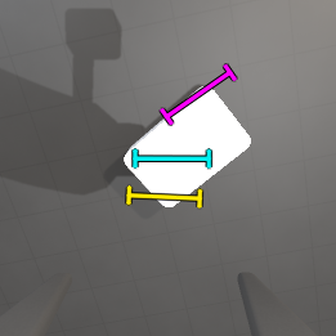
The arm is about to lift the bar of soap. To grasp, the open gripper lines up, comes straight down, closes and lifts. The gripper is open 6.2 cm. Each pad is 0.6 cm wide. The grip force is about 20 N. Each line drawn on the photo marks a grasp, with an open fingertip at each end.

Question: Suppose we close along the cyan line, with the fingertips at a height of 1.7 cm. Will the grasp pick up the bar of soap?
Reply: No
